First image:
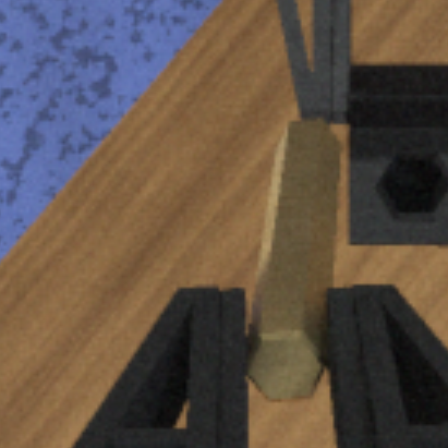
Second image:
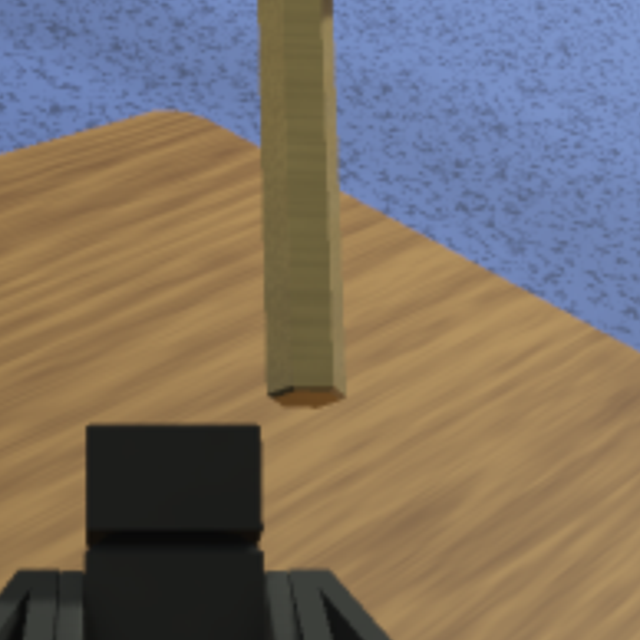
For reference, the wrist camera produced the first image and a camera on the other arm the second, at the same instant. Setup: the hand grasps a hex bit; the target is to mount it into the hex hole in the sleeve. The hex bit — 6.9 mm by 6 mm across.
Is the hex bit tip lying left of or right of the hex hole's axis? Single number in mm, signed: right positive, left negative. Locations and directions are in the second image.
12
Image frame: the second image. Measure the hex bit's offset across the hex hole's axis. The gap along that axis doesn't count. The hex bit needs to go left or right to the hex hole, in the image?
Left
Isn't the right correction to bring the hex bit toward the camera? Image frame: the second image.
No
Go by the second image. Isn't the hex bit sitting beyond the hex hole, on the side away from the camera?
No
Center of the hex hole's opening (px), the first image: [416, 188]
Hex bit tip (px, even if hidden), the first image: [309, 145]
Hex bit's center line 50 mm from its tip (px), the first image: [286, 353]
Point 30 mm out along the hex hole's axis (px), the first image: [421, 309]
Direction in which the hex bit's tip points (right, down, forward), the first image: [0.09, -0.26, 0.96]
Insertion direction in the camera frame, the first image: [0.09, -0.27, 0.96]
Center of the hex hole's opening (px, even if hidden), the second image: [171, 443]
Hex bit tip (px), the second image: [306, 399]
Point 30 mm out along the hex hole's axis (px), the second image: [169, 129]
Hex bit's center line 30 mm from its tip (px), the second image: [297, 77]
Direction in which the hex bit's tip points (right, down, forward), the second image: [0.00, 0.96, -0.28]
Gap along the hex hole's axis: 2 mm
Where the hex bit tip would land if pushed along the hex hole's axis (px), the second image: [307, 425]
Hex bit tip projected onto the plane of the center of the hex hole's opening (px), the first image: [309, 137]
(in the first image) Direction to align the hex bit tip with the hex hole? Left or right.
Right
